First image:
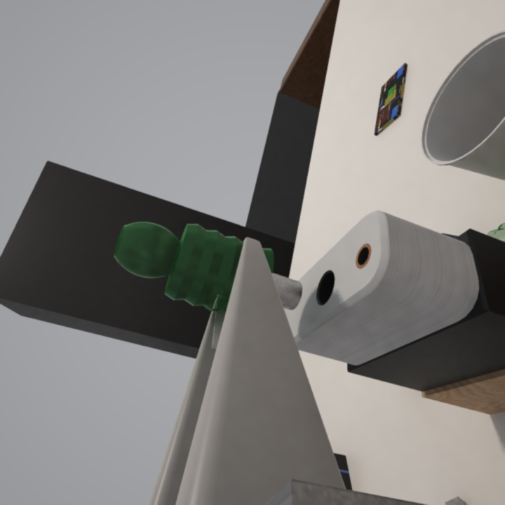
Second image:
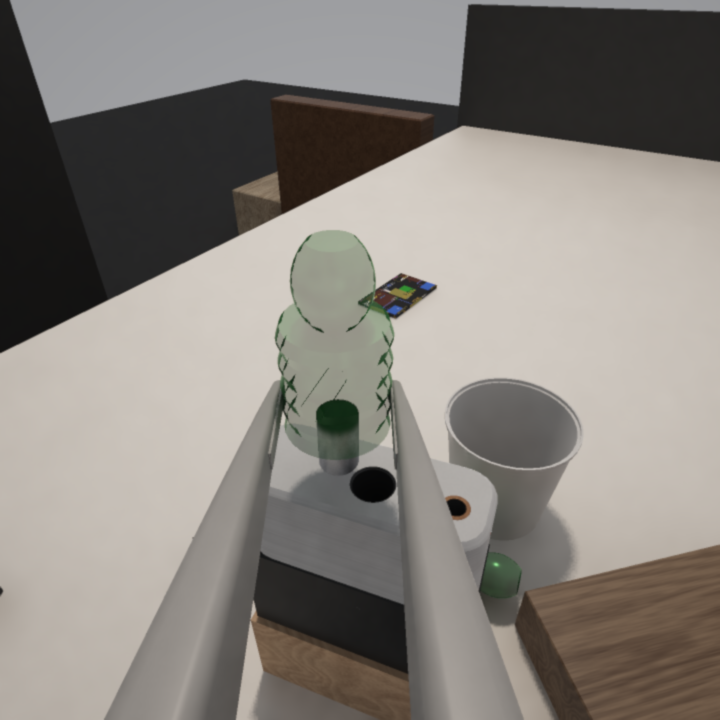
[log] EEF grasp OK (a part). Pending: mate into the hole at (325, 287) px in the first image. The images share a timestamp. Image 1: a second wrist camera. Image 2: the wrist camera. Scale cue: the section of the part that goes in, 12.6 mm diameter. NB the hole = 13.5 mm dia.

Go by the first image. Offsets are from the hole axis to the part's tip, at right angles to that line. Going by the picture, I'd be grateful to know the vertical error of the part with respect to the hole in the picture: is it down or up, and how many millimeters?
Down, 6.9 mm
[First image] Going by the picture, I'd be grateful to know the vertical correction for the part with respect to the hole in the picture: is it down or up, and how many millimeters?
Up, 6.9 mm
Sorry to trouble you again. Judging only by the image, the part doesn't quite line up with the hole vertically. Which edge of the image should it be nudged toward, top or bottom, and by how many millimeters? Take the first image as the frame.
Top, 6.9 mm
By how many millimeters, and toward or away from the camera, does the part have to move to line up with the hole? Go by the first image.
8.6 mm toward the camera.
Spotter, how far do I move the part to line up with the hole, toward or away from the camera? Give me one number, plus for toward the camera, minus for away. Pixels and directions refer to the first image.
+8.6 mm
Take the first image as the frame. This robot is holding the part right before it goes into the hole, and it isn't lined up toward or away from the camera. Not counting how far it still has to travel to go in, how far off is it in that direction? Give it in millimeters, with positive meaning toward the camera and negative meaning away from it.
-8.6 mm
